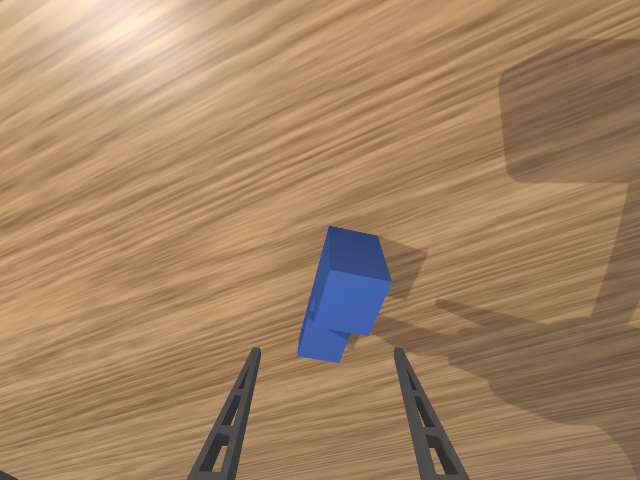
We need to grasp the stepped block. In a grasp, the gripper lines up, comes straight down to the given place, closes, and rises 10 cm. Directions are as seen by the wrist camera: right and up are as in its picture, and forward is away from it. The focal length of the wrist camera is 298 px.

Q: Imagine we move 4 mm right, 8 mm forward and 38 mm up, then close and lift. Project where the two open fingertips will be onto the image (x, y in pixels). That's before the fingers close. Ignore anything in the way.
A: [272, 262] and [398, 261]

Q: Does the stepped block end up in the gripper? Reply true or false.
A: true
